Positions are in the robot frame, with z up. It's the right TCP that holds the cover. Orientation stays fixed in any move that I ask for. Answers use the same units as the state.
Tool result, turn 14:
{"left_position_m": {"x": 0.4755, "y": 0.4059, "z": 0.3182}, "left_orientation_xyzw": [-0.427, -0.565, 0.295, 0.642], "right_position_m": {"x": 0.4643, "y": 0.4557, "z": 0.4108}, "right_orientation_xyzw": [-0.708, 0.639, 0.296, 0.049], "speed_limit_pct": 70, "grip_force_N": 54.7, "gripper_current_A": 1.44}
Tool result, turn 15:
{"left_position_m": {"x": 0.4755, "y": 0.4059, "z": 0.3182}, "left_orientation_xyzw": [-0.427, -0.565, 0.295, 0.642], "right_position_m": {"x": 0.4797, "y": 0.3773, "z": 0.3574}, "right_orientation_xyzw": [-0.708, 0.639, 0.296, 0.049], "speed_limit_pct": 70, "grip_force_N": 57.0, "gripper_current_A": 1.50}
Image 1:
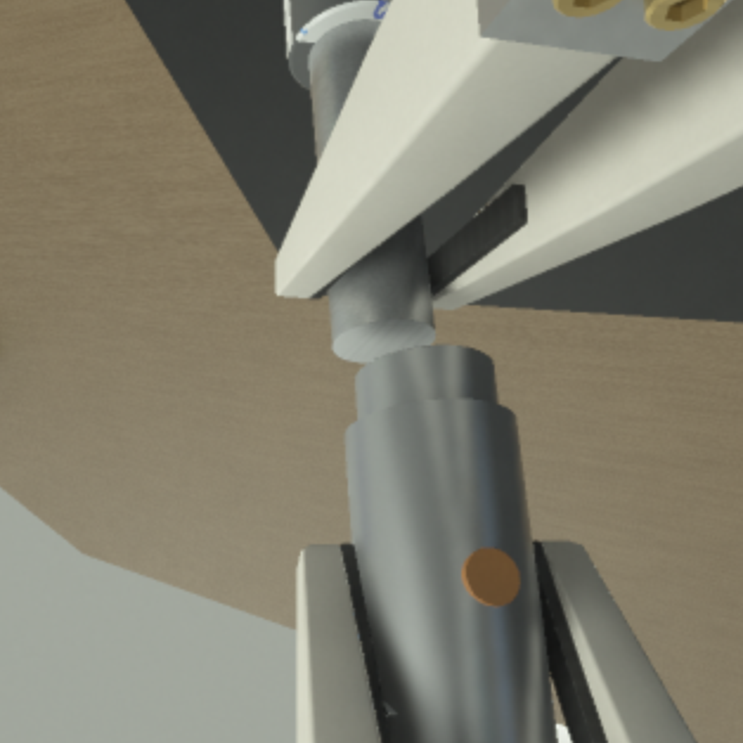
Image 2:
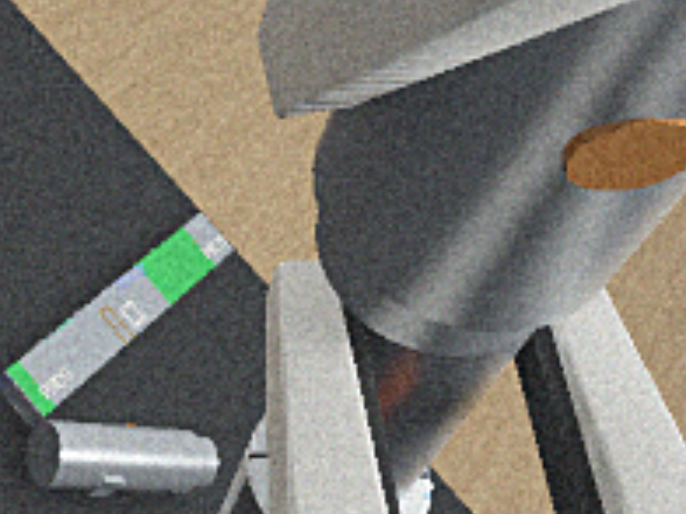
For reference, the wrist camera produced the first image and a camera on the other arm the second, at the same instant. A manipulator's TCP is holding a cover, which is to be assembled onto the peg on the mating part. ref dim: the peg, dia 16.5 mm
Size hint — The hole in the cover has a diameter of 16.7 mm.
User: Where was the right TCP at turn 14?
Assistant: {"x": 0.4643, "y": 0.4557, "z": 0.4108}
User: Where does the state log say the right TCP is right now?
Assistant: {"x": 0.4797, "y": 0.3773, "z": 0.3574}
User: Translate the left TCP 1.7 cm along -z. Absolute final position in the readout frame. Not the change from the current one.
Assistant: {"x": 0.4755, "y": 0.4059, "z": 0.3012}
